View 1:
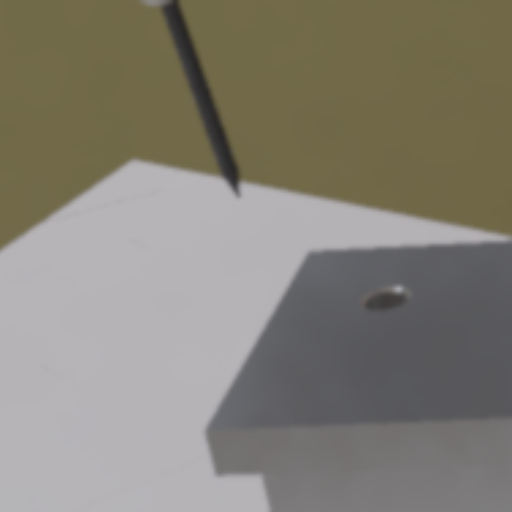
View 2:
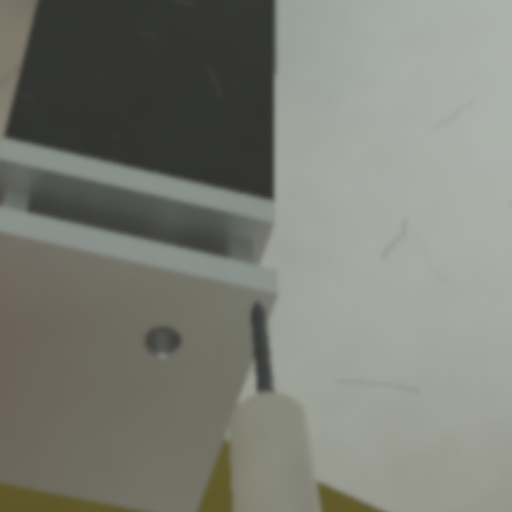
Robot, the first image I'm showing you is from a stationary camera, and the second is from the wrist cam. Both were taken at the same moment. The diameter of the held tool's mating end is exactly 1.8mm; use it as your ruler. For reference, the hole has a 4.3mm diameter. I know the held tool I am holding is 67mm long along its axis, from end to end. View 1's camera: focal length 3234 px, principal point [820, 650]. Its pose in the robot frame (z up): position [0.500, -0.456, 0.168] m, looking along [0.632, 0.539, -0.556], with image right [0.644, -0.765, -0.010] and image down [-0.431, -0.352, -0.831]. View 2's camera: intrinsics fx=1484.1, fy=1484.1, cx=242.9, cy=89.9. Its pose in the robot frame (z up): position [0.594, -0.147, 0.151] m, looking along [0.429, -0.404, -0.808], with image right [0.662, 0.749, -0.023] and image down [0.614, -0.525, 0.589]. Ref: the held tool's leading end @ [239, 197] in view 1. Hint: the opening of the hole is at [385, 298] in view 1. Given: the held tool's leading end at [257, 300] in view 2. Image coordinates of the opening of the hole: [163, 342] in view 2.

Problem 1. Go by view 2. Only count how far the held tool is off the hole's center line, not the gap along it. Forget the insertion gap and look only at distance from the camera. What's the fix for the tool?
Move it away from the camera.

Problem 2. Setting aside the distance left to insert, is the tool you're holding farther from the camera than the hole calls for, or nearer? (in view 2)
Nearer
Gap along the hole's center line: 8.0 mm
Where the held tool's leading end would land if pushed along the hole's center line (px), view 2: [256, 258]
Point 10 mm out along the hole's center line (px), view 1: [365, 204]
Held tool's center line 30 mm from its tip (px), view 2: [272, 469]

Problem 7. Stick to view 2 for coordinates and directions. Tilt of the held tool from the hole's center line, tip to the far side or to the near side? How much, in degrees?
Far side, 6°

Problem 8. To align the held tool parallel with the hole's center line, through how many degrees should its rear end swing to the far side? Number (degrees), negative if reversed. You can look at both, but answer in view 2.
6
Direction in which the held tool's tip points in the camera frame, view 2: [-0.04, -0.40, 0.91]

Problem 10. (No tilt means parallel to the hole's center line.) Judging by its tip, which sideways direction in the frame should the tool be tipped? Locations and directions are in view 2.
Right
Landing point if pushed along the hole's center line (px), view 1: [256, 271]

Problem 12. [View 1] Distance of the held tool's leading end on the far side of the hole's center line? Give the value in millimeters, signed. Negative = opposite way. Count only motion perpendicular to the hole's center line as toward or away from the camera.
12.3

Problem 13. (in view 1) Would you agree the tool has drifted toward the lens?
No
